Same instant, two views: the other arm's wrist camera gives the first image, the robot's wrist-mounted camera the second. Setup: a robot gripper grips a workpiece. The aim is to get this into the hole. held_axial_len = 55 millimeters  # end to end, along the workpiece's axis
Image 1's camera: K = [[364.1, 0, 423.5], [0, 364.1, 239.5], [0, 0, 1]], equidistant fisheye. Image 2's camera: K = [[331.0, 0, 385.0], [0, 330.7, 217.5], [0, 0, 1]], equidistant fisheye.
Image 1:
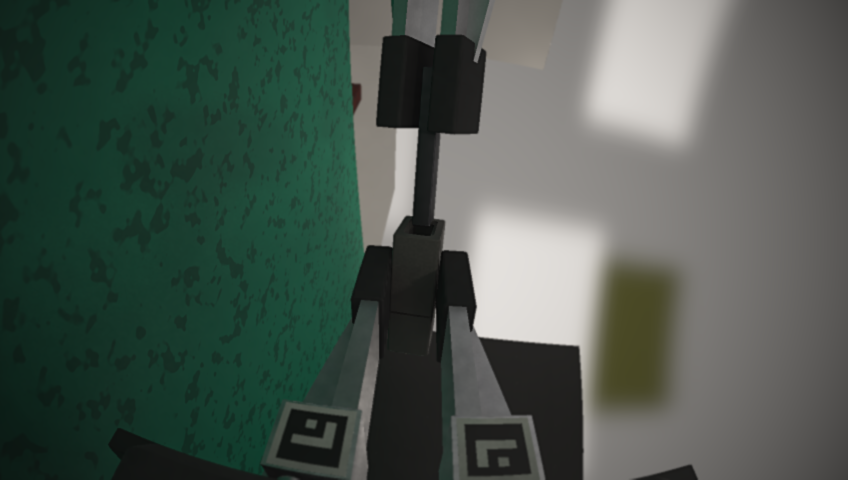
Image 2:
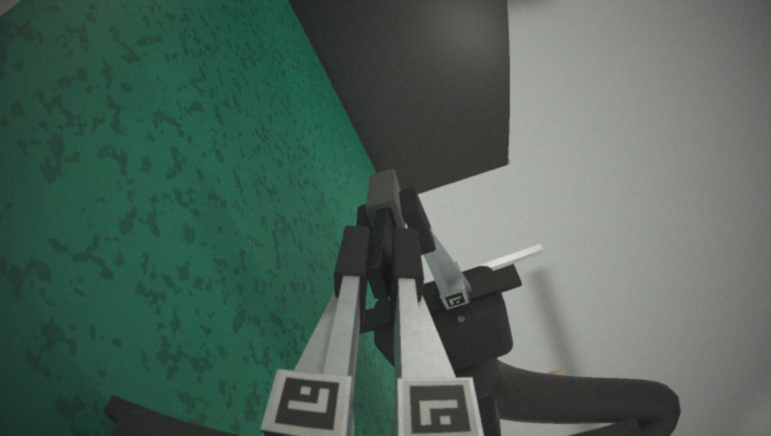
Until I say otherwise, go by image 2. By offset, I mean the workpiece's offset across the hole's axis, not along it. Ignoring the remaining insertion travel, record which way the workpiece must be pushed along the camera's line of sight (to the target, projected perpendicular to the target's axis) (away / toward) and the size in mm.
Away, 2 mm

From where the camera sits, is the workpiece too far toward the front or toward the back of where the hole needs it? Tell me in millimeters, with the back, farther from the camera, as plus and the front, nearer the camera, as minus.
-2 mm

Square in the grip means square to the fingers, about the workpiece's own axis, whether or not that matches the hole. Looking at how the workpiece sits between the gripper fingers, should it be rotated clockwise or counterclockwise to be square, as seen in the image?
Clockwise

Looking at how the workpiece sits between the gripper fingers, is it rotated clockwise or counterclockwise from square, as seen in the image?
Counterclockwise

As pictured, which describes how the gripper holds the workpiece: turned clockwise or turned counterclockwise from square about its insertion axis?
It's held turned counterclockwise from square.

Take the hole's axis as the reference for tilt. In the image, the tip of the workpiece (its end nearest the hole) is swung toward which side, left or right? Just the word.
right

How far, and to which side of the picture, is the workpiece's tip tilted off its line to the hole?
3° to the right

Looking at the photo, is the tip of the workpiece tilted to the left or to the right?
To the right.

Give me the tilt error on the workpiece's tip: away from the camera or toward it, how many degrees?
Away from the camera, 4°
